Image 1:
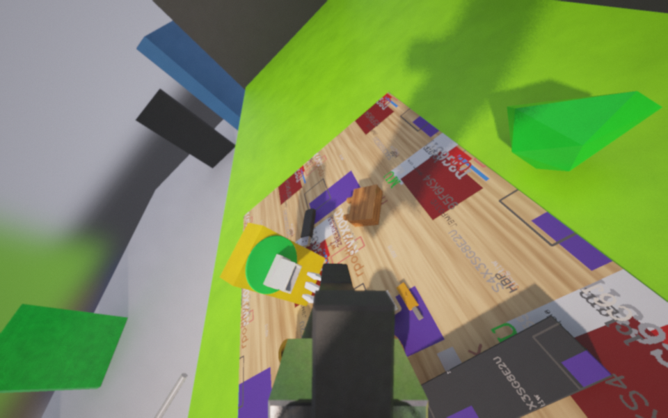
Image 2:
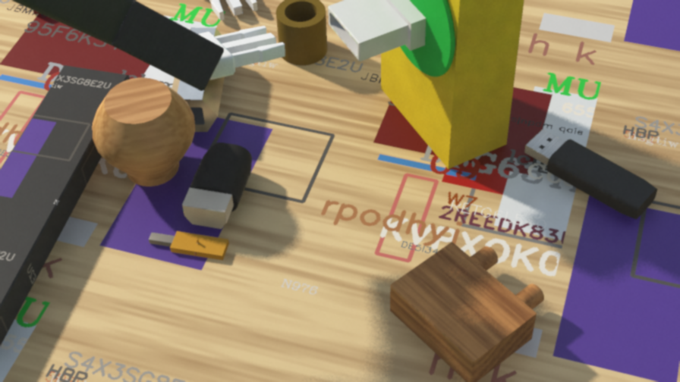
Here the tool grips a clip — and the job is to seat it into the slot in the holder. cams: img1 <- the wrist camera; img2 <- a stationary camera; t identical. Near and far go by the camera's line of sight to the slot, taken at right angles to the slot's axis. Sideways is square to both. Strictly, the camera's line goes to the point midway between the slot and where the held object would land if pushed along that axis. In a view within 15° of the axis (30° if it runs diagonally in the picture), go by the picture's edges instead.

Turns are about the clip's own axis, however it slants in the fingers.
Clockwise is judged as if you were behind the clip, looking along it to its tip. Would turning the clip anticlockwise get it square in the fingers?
yes
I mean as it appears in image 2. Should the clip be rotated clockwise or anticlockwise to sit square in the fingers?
anticlockwise
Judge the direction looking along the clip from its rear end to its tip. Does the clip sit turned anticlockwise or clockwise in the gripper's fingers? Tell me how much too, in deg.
clockwise, 15°
